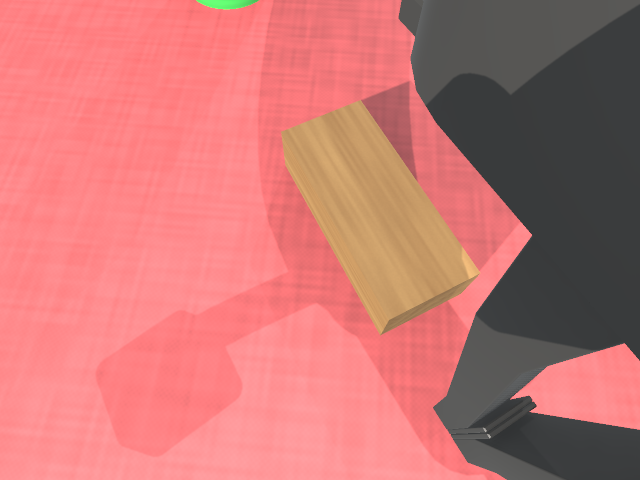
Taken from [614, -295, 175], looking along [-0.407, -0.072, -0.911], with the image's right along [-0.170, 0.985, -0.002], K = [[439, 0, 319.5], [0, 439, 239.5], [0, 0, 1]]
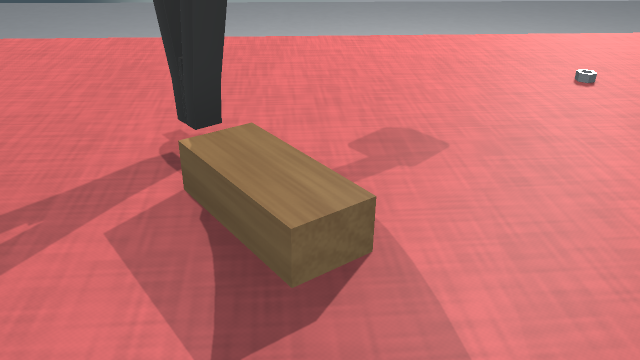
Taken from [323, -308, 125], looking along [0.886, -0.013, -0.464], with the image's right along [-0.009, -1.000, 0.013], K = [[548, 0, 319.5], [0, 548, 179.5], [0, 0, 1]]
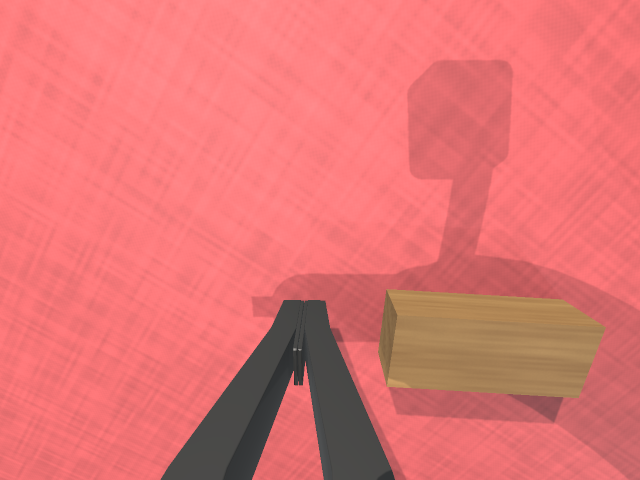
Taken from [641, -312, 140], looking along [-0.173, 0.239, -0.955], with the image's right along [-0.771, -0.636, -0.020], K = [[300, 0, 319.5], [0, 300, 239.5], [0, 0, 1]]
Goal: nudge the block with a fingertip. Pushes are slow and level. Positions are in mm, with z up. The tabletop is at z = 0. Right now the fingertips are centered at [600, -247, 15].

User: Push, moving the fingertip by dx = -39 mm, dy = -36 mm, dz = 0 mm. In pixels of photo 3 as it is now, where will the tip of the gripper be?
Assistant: [417, 309]

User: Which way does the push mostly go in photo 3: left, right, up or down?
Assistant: right

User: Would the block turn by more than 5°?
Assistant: Yes.

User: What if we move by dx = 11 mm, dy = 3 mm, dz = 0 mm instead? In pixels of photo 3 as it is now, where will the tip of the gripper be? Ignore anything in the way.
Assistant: [282, 305]

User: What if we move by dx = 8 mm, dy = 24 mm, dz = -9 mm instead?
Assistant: [264, 328]

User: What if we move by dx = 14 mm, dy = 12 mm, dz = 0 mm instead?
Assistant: [265, 314]

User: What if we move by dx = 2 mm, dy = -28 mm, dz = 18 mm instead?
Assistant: [341, 290]
